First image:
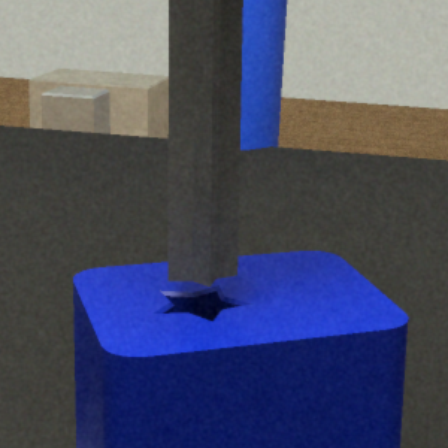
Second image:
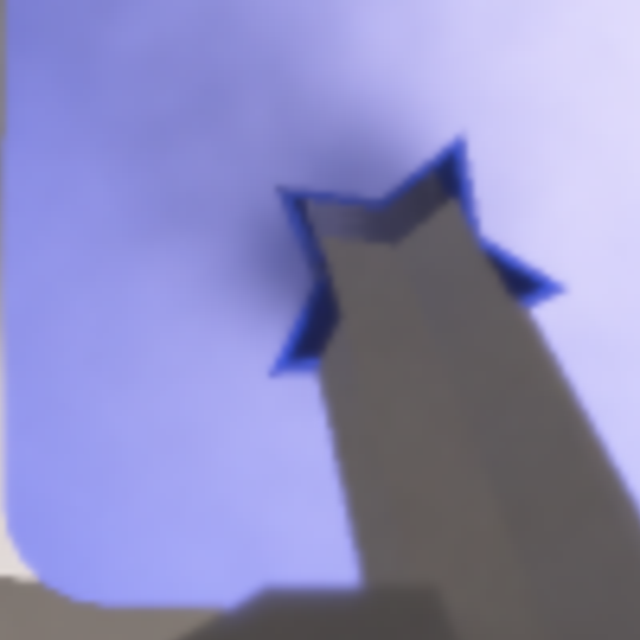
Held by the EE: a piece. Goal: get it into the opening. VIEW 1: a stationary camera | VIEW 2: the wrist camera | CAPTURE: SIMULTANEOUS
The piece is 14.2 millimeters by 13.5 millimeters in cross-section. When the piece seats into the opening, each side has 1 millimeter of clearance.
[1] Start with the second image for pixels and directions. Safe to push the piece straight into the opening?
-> Yes. It's lined up and straight, so slide it straight in.
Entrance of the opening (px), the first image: [200, 302]
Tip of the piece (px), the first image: [200, 274]
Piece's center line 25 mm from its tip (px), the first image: [201, 153]
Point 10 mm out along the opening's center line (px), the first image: [200, 255]
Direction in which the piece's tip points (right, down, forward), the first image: [-0.05, 0.97, 0.25]
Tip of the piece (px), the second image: [413, 306]
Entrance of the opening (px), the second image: [405, 285]
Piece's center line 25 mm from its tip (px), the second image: [453, 411]
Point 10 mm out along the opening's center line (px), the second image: [419, 321]
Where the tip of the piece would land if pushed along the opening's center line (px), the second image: [405, 285]
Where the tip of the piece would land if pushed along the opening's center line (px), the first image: [200, 302]
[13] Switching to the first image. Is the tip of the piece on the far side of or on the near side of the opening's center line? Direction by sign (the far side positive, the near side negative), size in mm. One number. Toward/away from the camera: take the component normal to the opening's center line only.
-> 0
